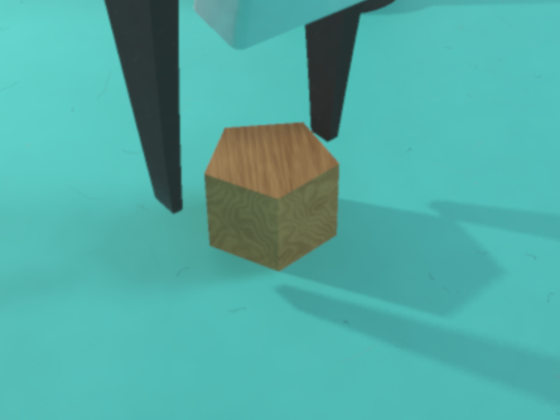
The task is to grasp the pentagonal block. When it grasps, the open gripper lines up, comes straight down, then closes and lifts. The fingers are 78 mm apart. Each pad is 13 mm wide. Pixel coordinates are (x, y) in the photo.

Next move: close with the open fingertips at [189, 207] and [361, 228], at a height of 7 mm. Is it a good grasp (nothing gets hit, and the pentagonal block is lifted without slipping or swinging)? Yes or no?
Yes
